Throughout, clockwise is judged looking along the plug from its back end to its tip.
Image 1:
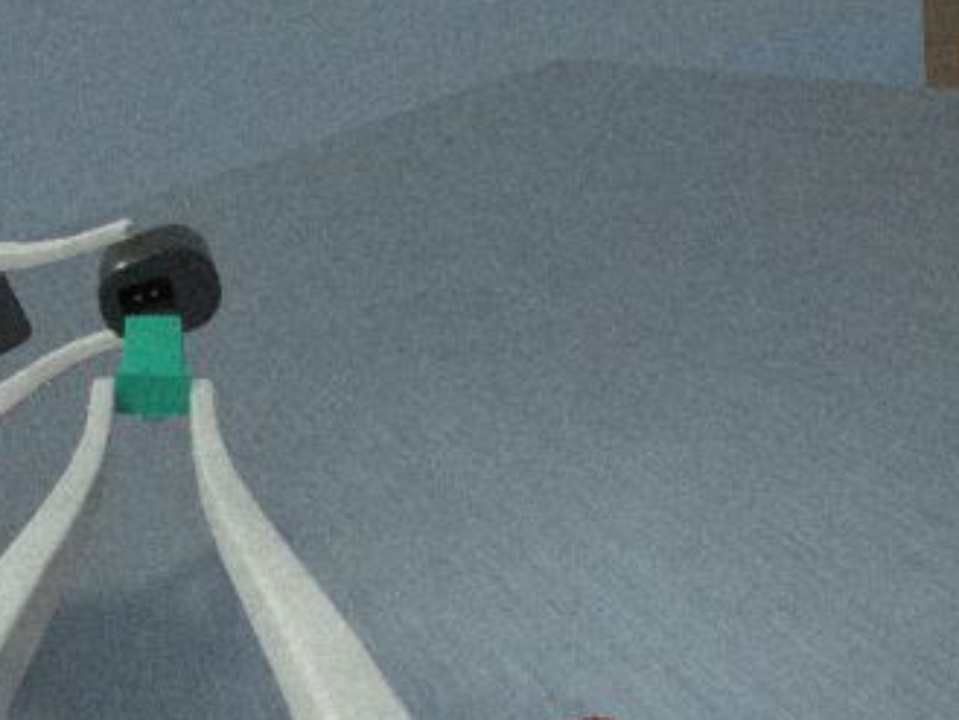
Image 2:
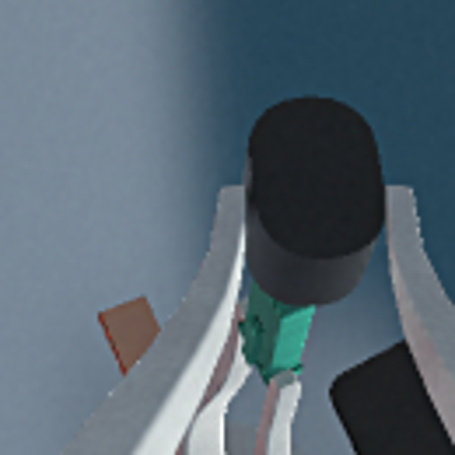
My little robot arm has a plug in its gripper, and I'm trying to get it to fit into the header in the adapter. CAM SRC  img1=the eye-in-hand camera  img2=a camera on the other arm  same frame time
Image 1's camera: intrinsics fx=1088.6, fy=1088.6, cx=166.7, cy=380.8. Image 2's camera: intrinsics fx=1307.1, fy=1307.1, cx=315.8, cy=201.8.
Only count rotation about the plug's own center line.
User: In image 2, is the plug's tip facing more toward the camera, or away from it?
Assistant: toward
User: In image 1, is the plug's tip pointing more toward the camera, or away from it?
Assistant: away
